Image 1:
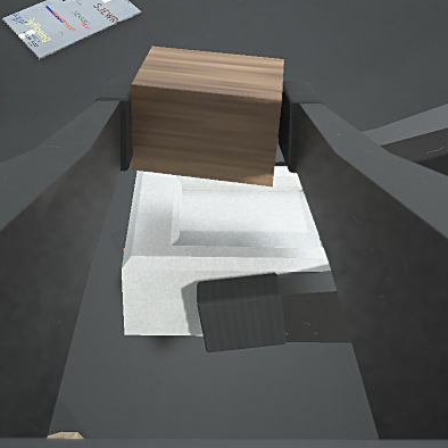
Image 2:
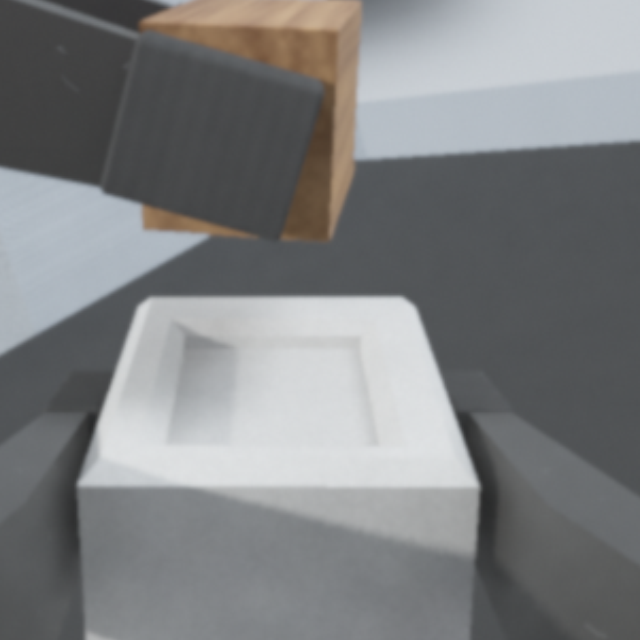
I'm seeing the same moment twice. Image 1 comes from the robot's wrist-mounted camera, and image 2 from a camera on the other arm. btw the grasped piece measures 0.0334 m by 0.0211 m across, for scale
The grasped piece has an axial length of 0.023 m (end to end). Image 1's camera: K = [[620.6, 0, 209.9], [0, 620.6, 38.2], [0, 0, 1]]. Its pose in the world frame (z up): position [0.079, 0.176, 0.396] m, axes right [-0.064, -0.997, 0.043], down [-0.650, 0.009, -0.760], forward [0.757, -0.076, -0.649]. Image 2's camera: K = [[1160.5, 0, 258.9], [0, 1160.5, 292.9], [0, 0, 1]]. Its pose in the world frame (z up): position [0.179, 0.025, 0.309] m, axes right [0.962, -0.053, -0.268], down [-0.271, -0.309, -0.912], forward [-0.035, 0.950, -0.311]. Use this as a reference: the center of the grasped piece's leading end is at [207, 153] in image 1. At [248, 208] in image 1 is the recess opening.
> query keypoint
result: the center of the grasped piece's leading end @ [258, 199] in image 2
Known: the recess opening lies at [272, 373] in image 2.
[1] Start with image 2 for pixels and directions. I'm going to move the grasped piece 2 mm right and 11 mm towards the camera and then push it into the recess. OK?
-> No. Roll the grasped piece 8° counterclockwise, as seen from its rear end. Then make that move, and slide it straight in.

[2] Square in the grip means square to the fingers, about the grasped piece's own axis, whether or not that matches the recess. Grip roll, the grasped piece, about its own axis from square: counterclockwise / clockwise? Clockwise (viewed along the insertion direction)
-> Clockwise
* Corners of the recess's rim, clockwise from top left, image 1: [182, 179], [309, 181], [324, 241], [178, 239]
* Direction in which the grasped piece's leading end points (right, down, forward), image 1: [-0.05, 0.92, 0.40]
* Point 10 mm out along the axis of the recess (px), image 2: [272, 294]
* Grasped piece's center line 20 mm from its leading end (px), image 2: [261, 35]
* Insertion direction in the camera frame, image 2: [0.00, 0.95, 0.31]
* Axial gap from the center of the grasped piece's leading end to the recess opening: 19 mm
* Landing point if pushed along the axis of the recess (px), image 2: [258, 340]
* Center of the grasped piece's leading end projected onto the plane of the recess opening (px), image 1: [205, 212]
